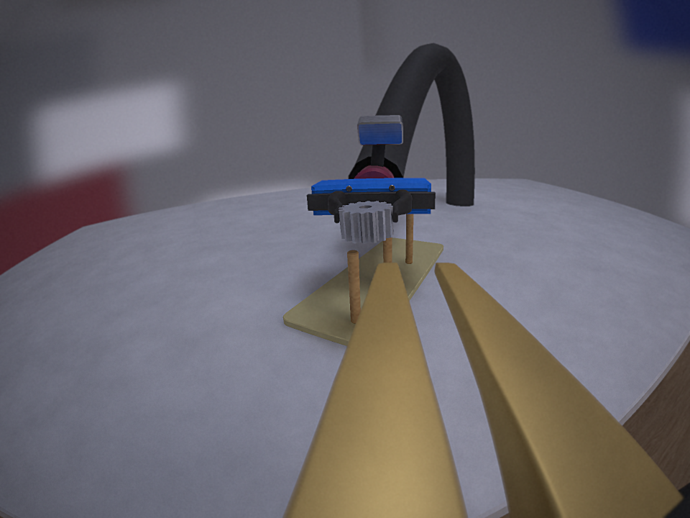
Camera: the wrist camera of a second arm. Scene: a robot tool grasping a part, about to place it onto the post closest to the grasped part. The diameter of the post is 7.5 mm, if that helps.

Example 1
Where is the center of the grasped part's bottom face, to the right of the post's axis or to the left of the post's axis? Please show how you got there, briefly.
Bottom at (367,234), post at (352,251)
Gap along the axis ≈ 12.1 mm
Pushed straight on, it lands at (367,252)
Its miss has a component of 15.2 px to the right
Scale that way ≈ 1.54 px/mm
Offset = 15.2 / 1.54 = 9.9 mm
Answer: Right

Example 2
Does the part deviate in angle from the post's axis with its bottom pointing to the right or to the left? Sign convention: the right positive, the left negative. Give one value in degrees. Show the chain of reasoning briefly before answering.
Bottom at (367,234)
10 mm back along its center line: (366,219)
If it were straight, that would be at (366,219)
The difference has a component of 0.5 px to the left
At about 1.61 px/mm, that's 0.5 / 1.61 = 0.3 mm
Its top leans asin(0.3 / 10) = 2° that way, so its bottom points to the right
Answer: +2

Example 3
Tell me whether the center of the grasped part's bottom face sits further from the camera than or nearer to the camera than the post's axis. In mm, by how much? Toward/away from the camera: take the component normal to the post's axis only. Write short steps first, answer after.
Bottom at (367,234), post at (352,251)
Gap along the axis ≈ 12.1 mm
Pushed straight on, it lands at (367,252)
Its miss has a component of 1.6 px nearer to the camera
Scale that way ≈ 0.54 px/mm
Offset = 1.6 / 0.54 = 3.0 mm
Answer: 3.0 mm nearer

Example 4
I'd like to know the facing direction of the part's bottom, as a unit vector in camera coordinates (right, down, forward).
[0.09, 0.92, 0.39]

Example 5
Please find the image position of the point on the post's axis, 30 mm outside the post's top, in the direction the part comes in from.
(350,206)

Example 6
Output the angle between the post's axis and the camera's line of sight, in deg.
70
